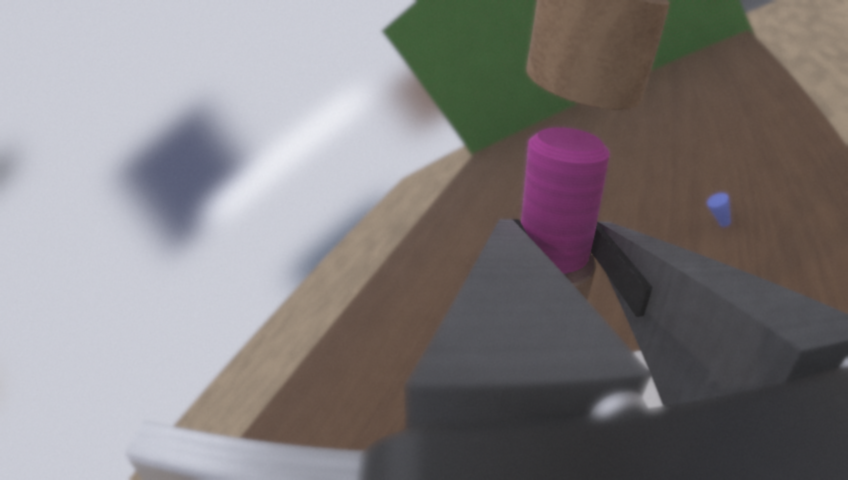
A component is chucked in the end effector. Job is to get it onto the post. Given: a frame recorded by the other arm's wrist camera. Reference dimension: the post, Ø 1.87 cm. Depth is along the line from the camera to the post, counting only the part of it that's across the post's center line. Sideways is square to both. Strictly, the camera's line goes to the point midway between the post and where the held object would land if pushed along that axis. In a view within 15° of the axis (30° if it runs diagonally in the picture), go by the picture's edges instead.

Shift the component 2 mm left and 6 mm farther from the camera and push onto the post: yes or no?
No. That move goes the wrong way. Swing the component's back end 7° left and 9° farther from the camera, pivoting on its leading end. Shift the component 2 mm left and 6 mm closer to the camera. Then guide it straight on.
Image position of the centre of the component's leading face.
(584, 81)
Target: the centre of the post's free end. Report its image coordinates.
(570, 138)
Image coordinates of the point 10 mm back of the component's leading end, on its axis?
(594, 40)
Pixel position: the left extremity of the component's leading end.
(526, 67)
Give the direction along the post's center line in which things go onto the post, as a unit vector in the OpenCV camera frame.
[0.03, 0.83, 0.56]
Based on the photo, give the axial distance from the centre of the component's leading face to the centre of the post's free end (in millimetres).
12
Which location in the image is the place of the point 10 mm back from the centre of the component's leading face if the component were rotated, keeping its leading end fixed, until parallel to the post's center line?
(588, 38)
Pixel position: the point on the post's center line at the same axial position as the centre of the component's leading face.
(575, 86)
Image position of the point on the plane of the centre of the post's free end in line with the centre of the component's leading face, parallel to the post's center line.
(579, 131)
